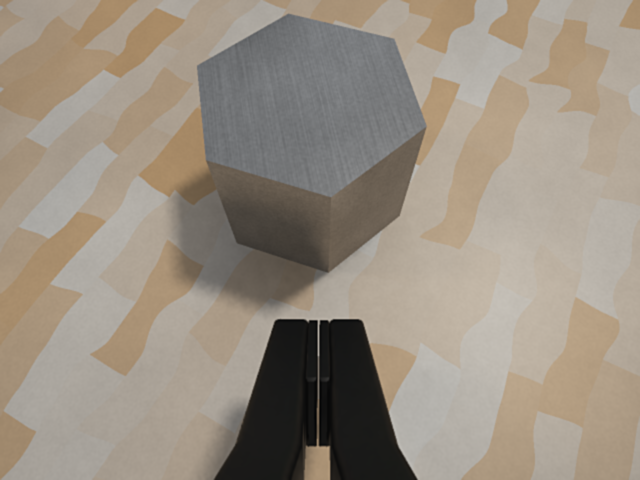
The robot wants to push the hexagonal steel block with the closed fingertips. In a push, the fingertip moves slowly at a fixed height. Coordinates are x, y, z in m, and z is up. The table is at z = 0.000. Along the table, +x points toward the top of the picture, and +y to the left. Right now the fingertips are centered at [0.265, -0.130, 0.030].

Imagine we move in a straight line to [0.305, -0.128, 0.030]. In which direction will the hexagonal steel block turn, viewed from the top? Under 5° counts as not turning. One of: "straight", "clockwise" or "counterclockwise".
straight
